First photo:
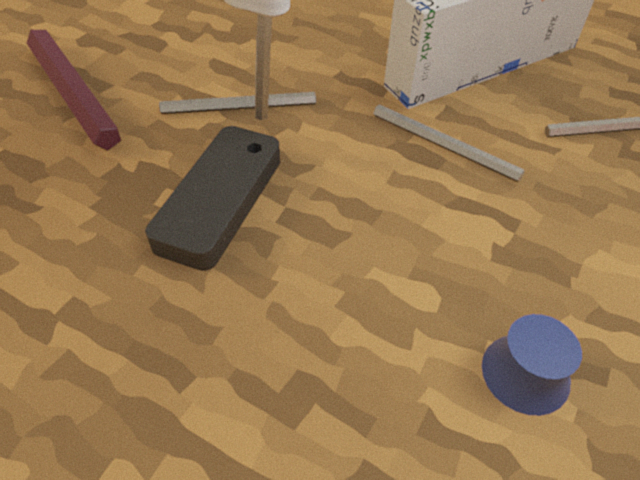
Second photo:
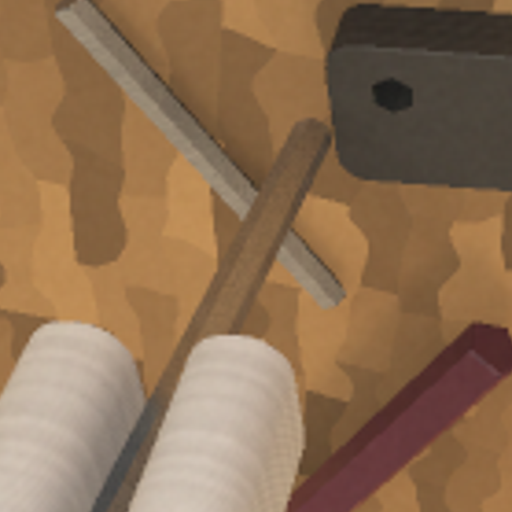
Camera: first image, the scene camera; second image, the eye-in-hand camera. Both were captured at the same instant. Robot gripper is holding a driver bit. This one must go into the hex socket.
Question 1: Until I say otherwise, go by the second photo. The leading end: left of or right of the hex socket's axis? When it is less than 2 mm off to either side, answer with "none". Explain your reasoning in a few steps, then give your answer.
Leading end at [314, 131], hex socket at [392, 95]
Gap along the axis ≈ 8.2 mm
Pushed straight in, it lands at [326, 96]
Its miss has a component of 63.5 px left
Scale that way ≈ 6.77 px/mm
Offset = 63.5 / 6.77 = 9.4 mm
=> Left

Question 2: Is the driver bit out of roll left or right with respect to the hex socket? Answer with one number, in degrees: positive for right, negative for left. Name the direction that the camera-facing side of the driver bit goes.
0

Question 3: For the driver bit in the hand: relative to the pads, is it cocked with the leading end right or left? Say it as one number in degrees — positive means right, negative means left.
5

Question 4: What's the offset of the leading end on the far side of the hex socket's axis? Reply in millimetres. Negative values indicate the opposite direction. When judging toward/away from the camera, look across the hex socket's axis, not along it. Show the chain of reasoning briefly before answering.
The second photo: leading end at [314, 131], hex socket at [392, 95]
The first photo: leading end at [261, 116], hex socket at [254, 148]
Let g be the gap along the axis, d the offset away from the second photo's camera, and s the offset to the right in the second photo
s ≈ -9.4 mm
In the second photo it looks 8.2 mm out along the axis: 0.66 g + 0.75 d + 0.03 s = 8.2
In the first photo it looks 4.0 mm across the axis (right is positive): -0.68 d - 0.73 s = 4.0
Solving: g = 8.1 mm, d = 4.2 mm
=> 4.2

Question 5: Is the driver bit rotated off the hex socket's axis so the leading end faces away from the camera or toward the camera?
Away

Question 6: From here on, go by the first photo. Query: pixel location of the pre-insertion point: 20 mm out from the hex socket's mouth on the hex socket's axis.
[250, 108]

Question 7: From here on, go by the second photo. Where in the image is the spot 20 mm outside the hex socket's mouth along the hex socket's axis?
[367, 186]

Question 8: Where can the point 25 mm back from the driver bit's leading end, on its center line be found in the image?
[256, 244]

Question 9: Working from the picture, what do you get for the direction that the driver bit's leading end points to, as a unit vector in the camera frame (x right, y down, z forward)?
[0.16, -0.66, 0.73]

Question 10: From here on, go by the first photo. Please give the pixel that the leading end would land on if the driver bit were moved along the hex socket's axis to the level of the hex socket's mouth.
[262, 132]

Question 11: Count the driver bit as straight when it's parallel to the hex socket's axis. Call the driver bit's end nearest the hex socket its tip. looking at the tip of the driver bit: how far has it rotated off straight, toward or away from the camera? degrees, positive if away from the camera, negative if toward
-3°

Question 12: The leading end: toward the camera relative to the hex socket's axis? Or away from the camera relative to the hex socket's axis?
Away

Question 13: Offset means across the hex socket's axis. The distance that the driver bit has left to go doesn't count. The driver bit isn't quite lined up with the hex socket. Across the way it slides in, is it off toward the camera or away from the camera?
away
